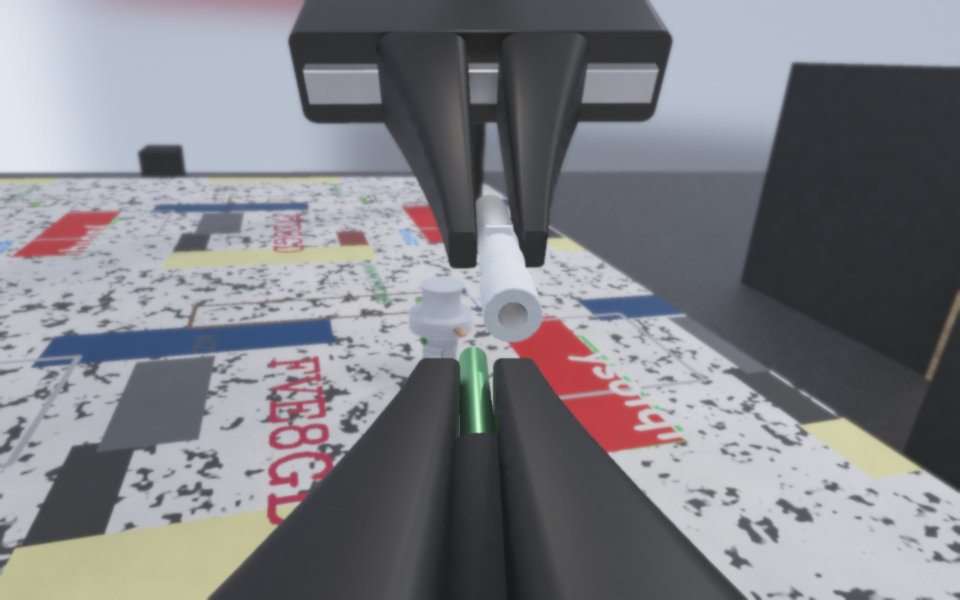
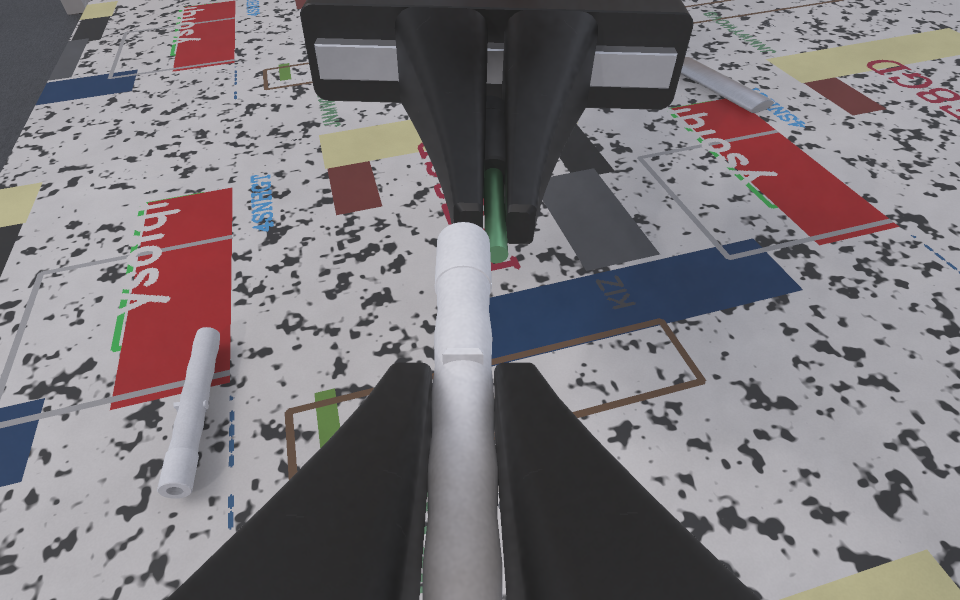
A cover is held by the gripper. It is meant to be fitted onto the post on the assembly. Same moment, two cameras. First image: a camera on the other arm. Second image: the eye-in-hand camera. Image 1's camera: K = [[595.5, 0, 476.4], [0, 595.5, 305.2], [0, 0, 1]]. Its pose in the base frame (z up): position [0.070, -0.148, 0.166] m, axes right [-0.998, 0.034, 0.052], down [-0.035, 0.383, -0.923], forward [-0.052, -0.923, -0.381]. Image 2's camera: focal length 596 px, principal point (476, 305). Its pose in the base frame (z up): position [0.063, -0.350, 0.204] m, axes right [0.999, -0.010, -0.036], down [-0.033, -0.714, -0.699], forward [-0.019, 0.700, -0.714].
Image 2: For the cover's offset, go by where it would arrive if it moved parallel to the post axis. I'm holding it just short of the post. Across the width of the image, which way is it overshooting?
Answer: To the left.

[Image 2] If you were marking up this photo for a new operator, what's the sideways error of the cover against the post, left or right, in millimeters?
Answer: Left, 7.4 mm

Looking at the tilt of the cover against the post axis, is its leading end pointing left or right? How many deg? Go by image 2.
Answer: 0°

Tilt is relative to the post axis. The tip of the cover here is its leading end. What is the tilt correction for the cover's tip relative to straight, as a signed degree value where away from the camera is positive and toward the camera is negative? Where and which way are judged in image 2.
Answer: -2°

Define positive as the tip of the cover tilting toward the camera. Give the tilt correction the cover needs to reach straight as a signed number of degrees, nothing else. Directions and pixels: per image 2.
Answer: 2

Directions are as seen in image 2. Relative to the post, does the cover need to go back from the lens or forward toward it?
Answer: Back from the lens, 7.1 mm.

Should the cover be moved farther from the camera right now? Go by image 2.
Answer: Yes

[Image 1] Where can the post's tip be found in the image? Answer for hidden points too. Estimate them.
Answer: (473, 359)

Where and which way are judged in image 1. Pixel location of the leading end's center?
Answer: (513, 316)

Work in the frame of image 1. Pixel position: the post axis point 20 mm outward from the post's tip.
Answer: (470, 316)

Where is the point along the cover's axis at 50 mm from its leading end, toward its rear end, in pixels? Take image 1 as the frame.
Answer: (495, 235)

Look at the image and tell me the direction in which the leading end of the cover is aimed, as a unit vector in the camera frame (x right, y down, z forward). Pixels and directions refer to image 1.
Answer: [0.04, 0.41, -0.91]

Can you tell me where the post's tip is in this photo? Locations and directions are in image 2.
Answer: (496, 254)

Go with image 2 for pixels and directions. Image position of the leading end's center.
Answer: (463, 242)

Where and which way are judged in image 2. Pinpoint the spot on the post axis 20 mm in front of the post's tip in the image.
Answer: (500, 318)

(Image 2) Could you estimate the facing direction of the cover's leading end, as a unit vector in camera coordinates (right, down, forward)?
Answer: [-0.01, -0.69, 0.72]

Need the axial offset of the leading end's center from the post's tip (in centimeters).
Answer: 0.41 cm

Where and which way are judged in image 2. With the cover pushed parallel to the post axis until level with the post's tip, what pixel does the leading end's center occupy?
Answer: (463, 230)

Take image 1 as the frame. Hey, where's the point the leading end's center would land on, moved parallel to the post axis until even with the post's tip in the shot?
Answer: (515, 324)
